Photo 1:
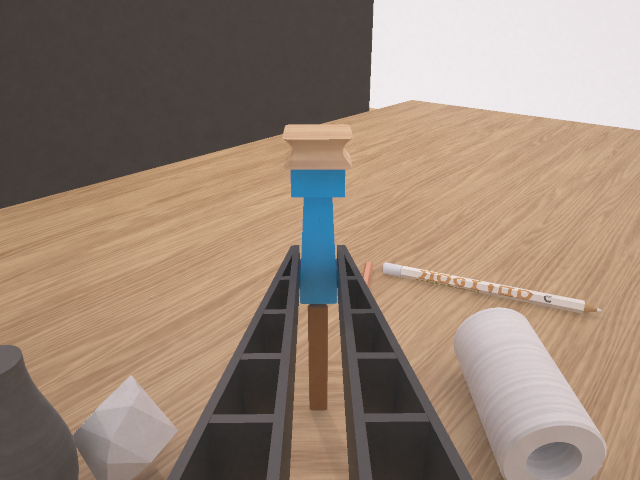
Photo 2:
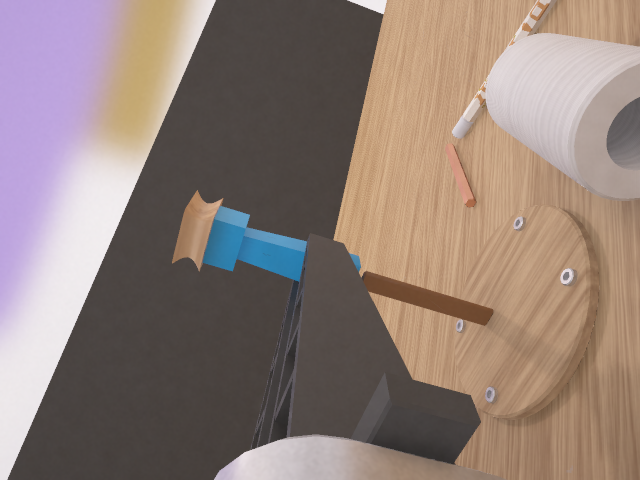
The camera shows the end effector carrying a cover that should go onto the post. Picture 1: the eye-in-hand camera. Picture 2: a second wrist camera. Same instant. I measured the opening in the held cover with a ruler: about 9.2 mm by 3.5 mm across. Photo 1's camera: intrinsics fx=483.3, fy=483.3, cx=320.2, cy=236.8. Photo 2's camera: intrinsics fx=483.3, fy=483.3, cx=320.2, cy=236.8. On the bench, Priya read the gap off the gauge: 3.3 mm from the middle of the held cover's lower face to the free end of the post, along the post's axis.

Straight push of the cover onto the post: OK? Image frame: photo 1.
Yes. It's lined up and straight, so push it straight on.

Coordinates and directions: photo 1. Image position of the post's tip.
[317, 304]

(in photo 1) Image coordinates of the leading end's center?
[318, 297]

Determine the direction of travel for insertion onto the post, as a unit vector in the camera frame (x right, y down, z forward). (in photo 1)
[0.00, 0.90, 0.44]

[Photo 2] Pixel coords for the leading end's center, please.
[353, 276]

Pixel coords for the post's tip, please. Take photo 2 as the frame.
[361, 279]

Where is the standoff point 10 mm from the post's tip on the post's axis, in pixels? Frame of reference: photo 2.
[338, 272]

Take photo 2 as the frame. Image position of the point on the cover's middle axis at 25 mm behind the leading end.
[294, 258]

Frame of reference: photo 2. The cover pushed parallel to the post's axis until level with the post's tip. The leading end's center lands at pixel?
[361, 278]

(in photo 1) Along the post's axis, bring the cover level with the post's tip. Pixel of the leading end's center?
[318, 304]
